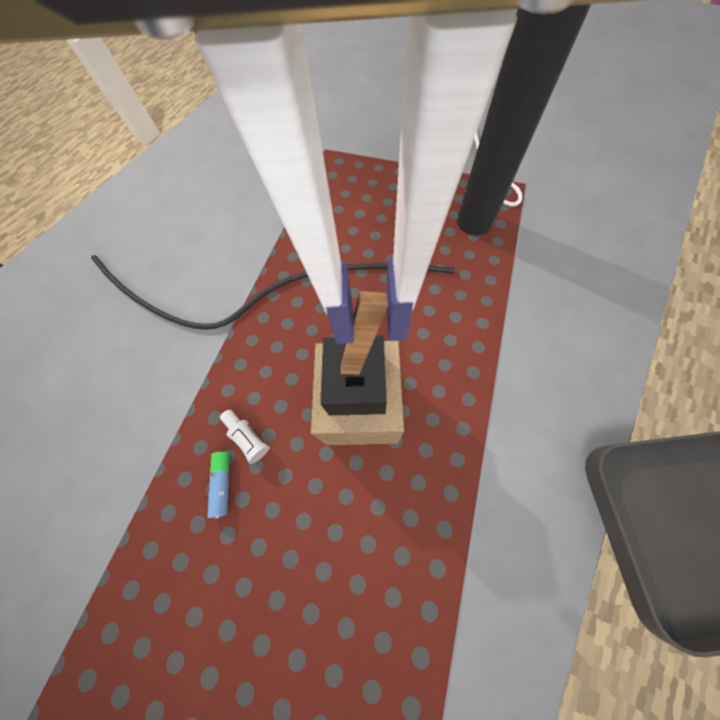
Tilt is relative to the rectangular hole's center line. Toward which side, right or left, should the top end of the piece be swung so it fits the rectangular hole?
left
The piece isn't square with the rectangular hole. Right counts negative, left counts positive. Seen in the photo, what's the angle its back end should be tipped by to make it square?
11.9°
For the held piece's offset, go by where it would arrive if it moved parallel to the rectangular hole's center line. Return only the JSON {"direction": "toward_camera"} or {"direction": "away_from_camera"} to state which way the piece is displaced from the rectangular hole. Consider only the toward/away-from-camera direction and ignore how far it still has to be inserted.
{"direction": "away_from_camera"}
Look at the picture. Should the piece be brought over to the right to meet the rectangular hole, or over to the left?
right
